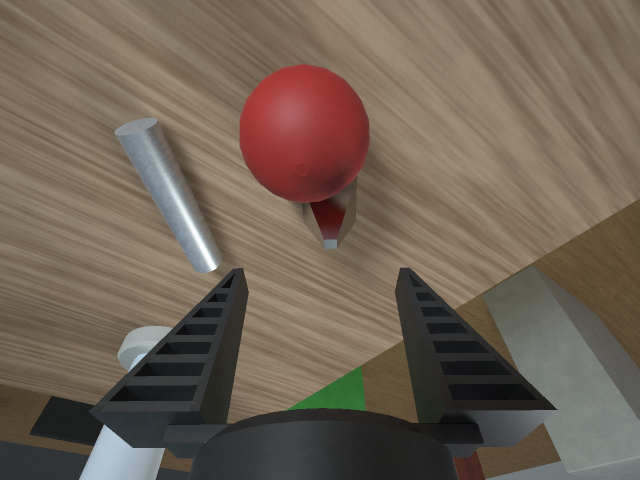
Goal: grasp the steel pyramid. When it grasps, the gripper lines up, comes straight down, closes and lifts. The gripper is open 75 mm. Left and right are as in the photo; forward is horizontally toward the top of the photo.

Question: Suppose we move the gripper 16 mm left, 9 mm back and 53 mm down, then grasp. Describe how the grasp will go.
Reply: It's held firmly, and lifts cleanly.
